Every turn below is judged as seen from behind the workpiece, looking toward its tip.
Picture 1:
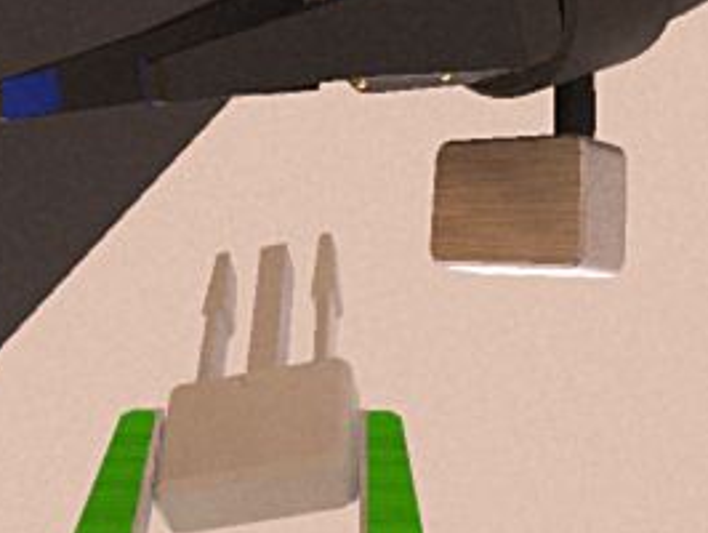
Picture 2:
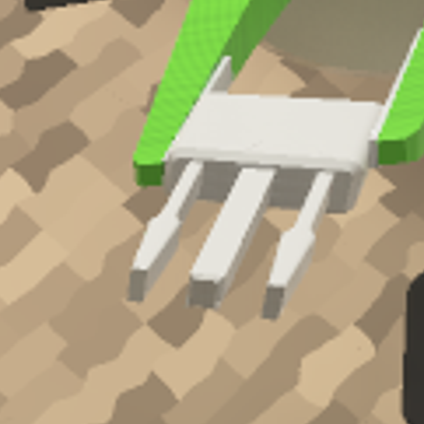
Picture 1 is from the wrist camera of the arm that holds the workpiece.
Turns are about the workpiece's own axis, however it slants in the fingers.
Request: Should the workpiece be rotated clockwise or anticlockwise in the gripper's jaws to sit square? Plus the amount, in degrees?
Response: 13 degrees clockwise
